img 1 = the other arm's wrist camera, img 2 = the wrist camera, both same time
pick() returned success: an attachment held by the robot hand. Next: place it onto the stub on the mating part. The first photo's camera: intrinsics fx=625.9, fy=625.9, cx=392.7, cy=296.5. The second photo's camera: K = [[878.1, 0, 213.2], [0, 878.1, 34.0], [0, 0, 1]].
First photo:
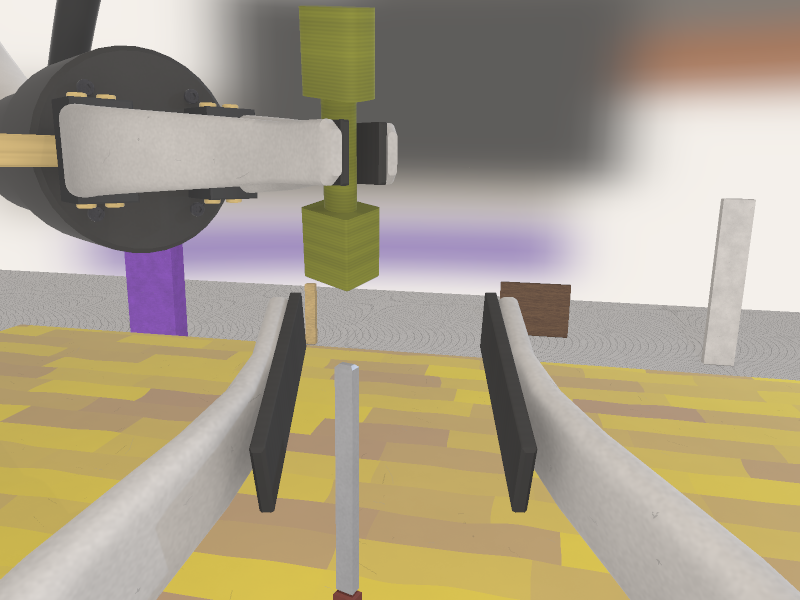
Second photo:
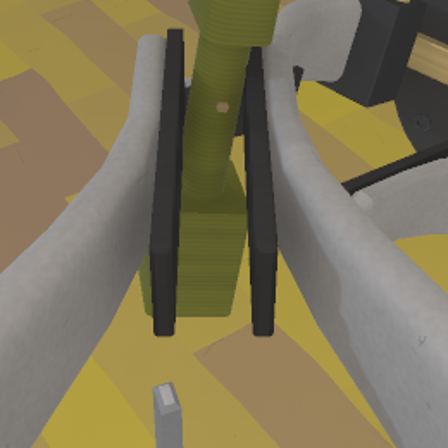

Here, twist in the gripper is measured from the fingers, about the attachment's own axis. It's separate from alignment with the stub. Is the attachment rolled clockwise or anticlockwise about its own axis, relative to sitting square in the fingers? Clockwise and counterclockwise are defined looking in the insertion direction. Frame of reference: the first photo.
anticlockwise

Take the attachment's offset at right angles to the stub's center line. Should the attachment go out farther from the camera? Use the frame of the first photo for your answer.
Yes

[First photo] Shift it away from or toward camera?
Away

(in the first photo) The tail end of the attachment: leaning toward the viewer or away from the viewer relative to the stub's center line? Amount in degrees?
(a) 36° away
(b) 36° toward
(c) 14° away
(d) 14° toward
d

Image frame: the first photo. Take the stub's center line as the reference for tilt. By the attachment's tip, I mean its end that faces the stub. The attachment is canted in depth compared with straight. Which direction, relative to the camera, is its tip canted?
Away from the camera

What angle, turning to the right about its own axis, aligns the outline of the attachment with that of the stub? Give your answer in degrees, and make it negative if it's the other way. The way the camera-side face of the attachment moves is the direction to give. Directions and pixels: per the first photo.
9

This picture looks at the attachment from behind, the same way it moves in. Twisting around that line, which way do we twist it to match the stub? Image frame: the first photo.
Counterclockwise.

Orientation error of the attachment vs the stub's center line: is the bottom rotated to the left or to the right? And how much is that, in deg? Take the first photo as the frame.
1° right

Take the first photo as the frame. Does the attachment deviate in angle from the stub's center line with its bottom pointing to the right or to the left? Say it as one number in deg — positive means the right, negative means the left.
1
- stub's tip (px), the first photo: (346, 363)
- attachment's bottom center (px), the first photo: (342, 276)
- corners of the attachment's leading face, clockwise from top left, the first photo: (303, 276), (337, 261), (380, 275), (347, 292)
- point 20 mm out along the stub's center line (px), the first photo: (346, 282)
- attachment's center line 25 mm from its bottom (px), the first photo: (339, 168)
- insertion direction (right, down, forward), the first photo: [-0.01, 0.98, 0.21]
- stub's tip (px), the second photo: (166, 394)
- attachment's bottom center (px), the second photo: (181, 285)
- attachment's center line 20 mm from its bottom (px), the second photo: (203, 160)
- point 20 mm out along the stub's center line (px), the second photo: (162, 304)
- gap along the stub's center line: 22.1 mm
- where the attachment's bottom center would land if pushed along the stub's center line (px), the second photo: (184, 385)
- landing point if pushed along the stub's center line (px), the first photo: (342, 367)

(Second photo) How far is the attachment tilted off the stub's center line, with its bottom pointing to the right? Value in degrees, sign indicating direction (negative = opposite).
-10

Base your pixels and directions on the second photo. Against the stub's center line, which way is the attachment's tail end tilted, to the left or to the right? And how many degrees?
10° right
